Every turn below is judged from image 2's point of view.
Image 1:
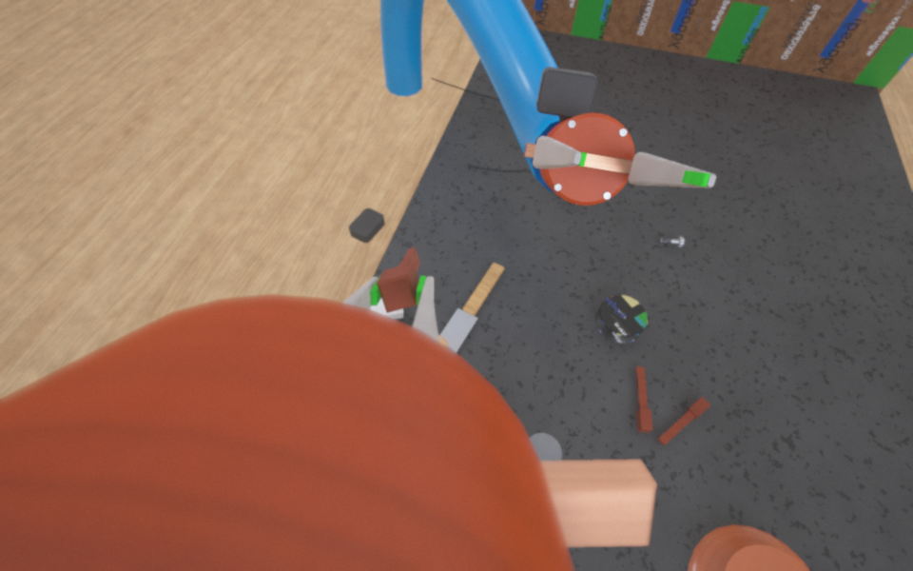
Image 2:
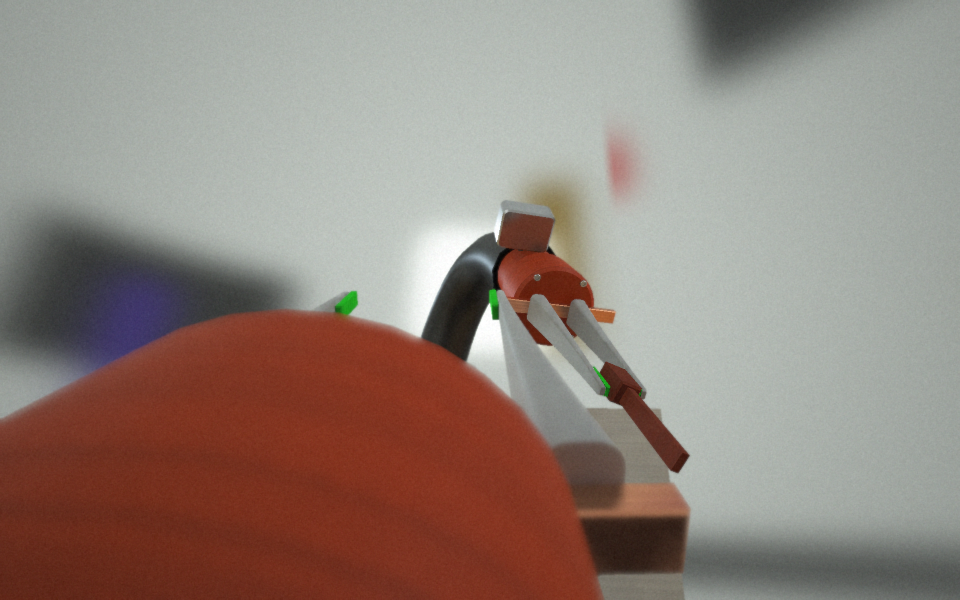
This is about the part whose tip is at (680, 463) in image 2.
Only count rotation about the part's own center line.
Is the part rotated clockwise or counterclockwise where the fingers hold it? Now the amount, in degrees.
clockwise, 16°
